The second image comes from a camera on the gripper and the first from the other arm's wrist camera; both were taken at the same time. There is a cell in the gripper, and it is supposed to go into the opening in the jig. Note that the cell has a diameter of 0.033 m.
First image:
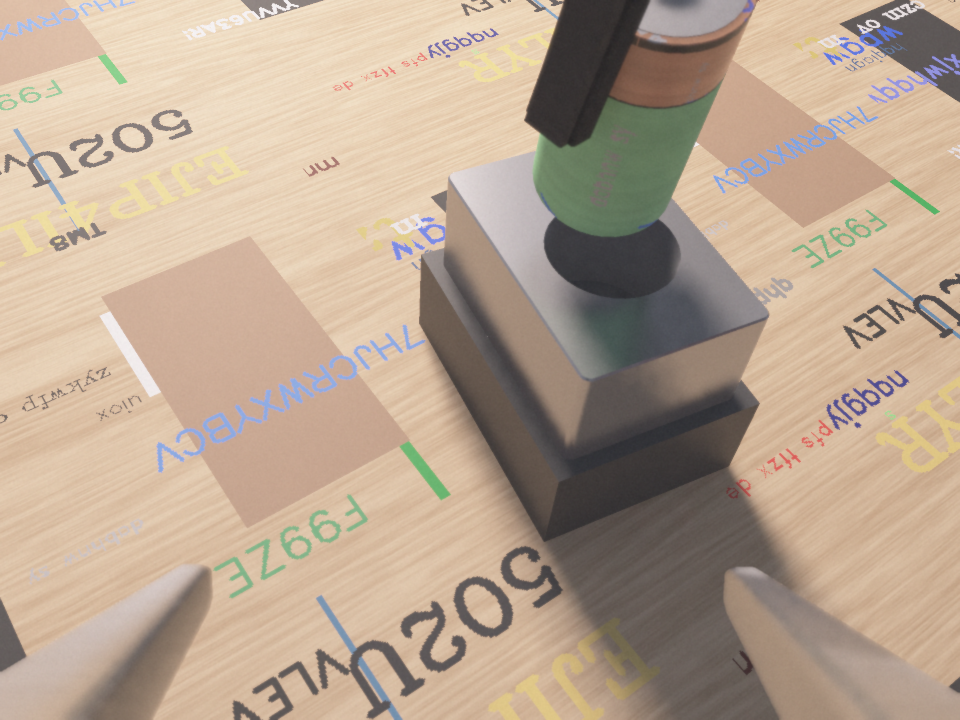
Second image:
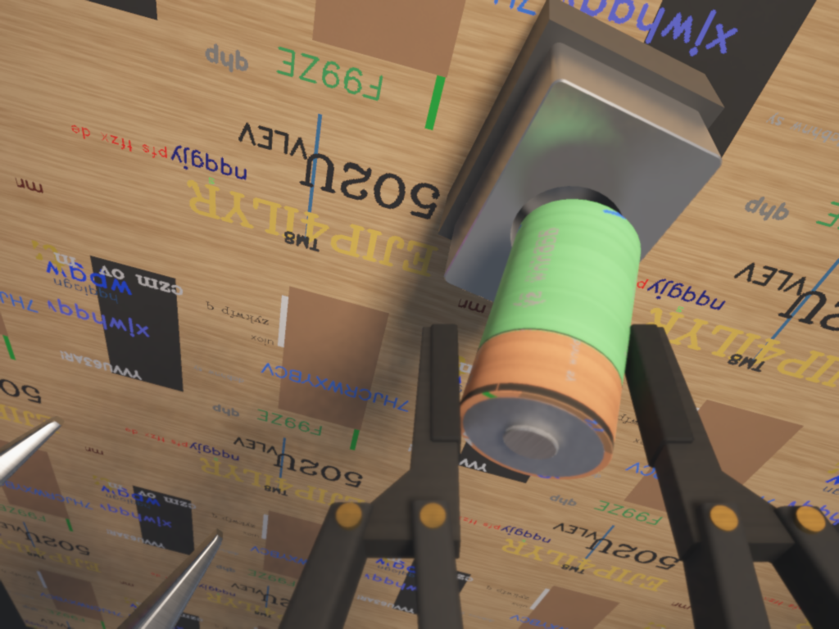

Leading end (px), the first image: (602,177)
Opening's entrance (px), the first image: (612,247)
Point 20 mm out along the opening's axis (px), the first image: (627,184)
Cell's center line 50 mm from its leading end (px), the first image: (653,18)
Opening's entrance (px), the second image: (566,236)
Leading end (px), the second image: (576,247)
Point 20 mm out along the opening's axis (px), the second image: (568,275)
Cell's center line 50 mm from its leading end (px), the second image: (541,397)
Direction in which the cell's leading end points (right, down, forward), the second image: [0.31, -0.73, 0.61]
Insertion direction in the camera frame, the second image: [0.16, -0.64, 0.75]
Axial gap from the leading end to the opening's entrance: 16.9 mm
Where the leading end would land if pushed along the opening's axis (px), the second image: (574,215)
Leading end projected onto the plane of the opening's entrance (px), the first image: (591,230)

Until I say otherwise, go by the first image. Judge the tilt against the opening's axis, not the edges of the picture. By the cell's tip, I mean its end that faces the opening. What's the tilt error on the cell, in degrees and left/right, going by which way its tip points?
4° left

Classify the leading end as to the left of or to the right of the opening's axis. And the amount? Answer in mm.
Left, 5.9 mm

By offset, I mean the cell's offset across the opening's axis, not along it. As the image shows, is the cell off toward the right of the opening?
No

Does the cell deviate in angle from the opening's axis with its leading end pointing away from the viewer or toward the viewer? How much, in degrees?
Away, 13°

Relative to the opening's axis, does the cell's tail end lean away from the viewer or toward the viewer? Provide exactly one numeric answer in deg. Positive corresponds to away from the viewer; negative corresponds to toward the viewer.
-13

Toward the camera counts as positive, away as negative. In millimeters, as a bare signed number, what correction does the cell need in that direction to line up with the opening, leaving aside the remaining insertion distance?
4.4

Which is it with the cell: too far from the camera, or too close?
Too far from the camera, 4.4 mm.

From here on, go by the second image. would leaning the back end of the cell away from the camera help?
no

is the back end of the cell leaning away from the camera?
yes
